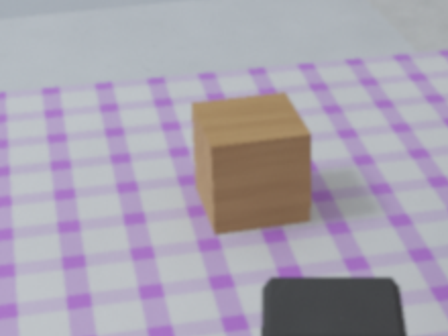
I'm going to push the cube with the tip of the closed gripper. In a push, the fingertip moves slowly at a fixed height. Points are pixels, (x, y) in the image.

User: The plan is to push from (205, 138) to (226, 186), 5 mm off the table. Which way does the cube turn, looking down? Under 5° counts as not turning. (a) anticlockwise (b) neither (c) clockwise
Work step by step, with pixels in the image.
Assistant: In the image, it goes mostly down.
The center of mass is at (250, 162). Projected to the push's height, it's at (251, 195).
The push's line passes left of the center of mass.
Pushing down, left of the center of mass, turns it counterclockwise.
Answer: a
